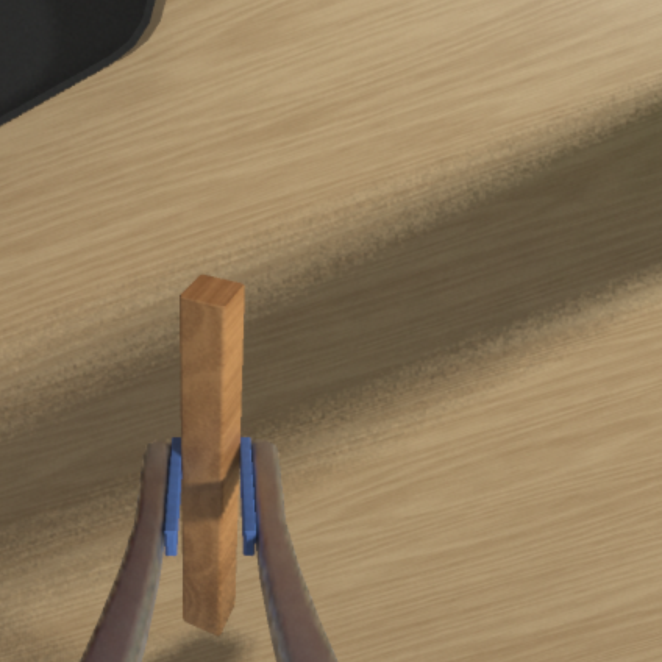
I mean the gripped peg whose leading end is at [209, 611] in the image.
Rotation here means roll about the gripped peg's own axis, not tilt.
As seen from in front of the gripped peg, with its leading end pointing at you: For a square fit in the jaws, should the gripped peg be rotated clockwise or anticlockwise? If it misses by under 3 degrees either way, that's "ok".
Clockwise
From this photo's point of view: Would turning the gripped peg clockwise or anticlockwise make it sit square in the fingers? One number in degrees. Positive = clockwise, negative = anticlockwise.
-25
